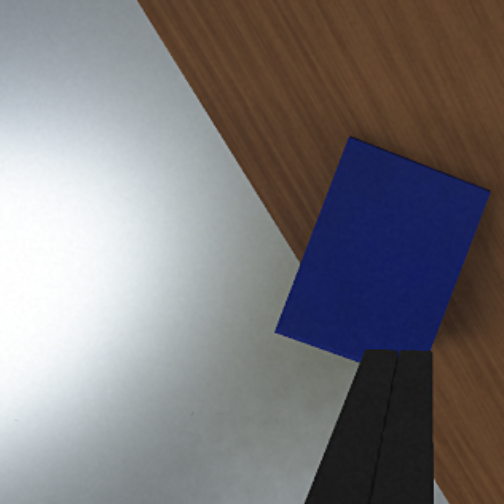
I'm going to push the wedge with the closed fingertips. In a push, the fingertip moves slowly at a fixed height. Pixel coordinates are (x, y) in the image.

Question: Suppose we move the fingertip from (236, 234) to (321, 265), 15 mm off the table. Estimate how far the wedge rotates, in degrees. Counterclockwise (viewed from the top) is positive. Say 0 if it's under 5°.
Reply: 0
